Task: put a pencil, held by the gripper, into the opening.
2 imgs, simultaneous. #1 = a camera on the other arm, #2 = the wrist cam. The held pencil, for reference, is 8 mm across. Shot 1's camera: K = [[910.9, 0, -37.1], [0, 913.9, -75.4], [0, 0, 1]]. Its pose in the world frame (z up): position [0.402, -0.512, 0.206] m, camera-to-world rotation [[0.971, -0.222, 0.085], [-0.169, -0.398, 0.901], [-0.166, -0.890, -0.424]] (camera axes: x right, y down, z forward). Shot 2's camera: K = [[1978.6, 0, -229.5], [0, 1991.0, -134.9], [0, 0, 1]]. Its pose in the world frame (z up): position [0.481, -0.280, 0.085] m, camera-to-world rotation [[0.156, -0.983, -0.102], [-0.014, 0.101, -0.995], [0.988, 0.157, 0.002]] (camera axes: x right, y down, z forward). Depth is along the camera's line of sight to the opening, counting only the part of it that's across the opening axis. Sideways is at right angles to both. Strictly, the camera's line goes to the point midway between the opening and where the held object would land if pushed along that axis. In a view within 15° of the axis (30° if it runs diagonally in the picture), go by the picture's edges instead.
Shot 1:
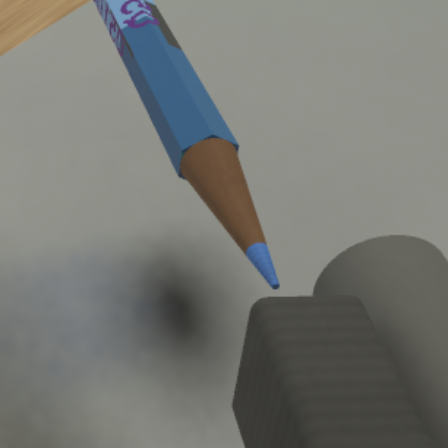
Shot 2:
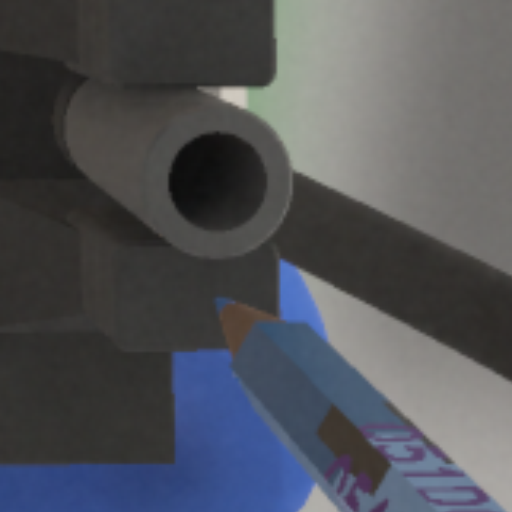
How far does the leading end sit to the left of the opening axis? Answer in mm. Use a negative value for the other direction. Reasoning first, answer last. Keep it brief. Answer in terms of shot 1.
Leading end at (275, 286), opening at (378, 283)
Gap along the axis ≈ 0.2 mm
Pushed straight in, it lands at (276, 288)
Its miss has a component of 92.6 px left
Scale that way ≈ 10.21 px/mm
Offset = 92.6 / 10.21 = 9.1 mm
Answer: 9.1

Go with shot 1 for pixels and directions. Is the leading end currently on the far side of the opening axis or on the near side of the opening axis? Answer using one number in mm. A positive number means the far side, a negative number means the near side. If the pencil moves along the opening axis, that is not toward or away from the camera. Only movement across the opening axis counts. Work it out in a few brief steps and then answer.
Shot 1: leading end at (275, 286), opening at (378, 283)
Shot 2: leading end at (219, 301), opening at (217, 181)
Let g be the gap along the axis, d the offset away from shot 1's camera, and s the offset to the right in shot 1
s ≈ -9.1 mm
In shot 1 it looks 3.4 mm out along the axis: 0.8 g - 0.59 d - 0.03 s = 3.4
In shot 2 it looks 5.2 mm out along the axis: 0.28 g - 0.96 d - 0.04 s = 5.2
Solving: g = 0.2 mm, d = -5.0 mm
Answer: -5.0

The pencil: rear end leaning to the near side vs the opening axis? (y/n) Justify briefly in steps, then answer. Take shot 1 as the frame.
Leading end at (275, 286)
50 mm back along its center line: (132, 19)
If it were straight, that would be at (152, 18)
The difference has a component of 8.5 px to the near side
At about 5.62 px/mm, that's 8.5 / 5.62 = 1.5 mm
Its rear end leans asin(1.5 / 50) = 2° that way, so its leading end points to the far side
Answer: Yes

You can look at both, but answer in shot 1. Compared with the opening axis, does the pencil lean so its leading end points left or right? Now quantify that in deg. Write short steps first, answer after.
Leading end at (275, 286)
50 mm back along its center line: (132, 19)
If it were straight, that would be at (152, 18)
The difference has a component of 17.7 px left
At about 6.78 px/mm, that's 17.7 / 6.78 = 2.6 mm
Its rear end leans asin(2.6 / 50) = 3° that way, so its leading end points right
Answer: 3° right
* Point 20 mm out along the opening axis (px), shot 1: (299, 150)
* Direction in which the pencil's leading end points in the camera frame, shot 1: [0.12, 0.44, -0.89]
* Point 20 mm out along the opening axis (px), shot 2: (282, 220)
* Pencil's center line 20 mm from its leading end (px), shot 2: (284, 370)
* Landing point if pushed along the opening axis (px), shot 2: (219, 300)
